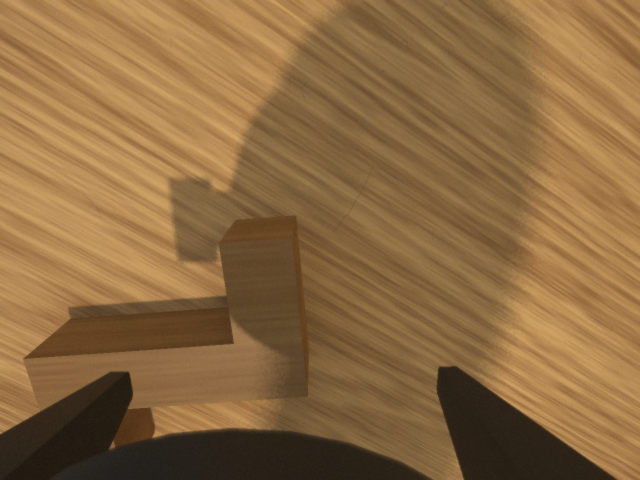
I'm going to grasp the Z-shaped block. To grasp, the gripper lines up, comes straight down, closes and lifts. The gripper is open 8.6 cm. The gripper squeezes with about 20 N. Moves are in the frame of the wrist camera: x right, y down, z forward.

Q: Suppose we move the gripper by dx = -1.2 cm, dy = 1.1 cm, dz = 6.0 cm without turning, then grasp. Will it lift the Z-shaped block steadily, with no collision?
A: No

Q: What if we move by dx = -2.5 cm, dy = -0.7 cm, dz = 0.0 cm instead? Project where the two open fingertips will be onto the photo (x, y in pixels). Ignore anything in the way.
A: (41, 358) and (347, 354)

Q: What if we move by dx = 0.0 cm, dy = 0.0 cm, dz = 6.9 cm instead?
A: (201, 329) and (393, 326)
